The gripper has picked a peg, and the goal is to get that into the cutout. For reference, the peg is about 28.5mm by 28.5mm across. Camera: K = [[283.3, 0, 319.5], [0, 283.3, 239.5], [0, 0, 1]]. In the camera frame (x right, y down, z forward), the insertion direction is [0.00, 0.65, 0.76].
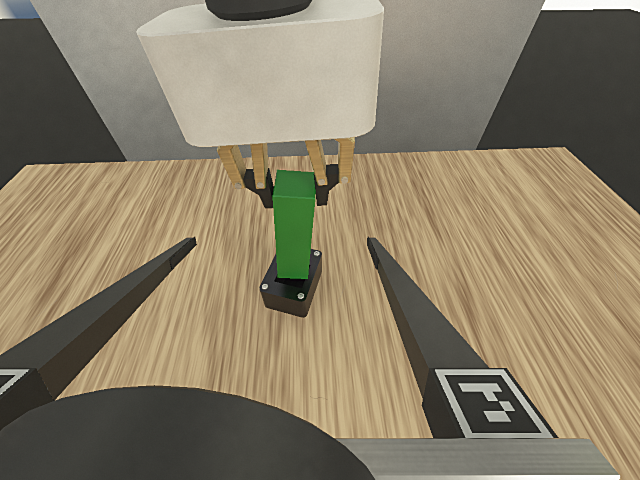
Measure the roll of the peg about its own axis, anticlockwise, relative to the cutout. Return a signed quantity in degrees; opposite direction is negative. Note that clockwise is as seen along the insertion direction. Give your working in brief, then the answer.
Across its tip, its midline runs from (279, 265) to (307, 266)
Matched to the cutout, that would run from (280, 262) to (306, 270)
So it's rolled about 16° anticlockwise
=> 16
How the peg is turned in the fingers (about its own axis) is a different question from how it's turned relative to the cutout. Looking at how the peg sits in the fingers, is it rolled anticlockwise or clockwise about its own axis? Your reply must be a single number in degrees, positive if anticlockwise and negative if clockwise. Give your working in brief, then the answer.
Across its tip, its midline runs from (279, 265) to (307, 266)
Square in the fingers, that would run from (279, 265) to (307, 266)
So it's rolled about 0°
=> 0
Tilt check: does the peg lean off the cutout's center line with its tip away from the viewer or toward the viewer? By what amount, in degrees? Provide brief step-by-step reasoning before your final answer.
If it were straight, the peg would be seen about 35° from end-on
It's seen about 33° from end-on
Its upper end leans 35 - 33 = 2° toward the viewer, so its tip points away from the viewer
=> 2 degrees away
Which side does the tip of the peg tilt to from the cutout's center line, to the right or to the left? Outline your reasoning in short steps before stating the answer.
Tip at (293, 266)
50 mm back along its center line: (294, 233)
If it were straight, that would be at (289, 232)
The difference has a component of 4.7 px to the right
At about 1.19 px/mm, that's 4.7 / 1.19 = 3.9 mm
Its upper end leans asin(3.9 / 50) = 4° that way, so its tip points to the left
=> left
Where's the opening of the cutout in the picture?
(292, 273)
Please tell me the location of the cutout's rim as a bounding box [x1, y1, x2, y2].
[273, 258, 310, 288]
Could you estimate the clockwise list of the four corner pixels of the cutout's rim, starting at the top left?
(284, 258), (310, 264), (301, 288), (273, 281)
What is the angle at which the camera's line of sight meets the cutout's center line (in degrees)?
34
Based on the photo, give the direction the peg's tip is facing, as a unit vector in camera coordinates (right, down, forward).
[-0.08, 0.62, 0.78]
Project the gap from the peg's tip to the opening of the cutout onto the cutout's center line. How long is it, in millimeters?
13.1 mm
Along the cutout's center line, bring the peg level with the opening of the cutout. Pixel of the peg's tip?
(294, 273)
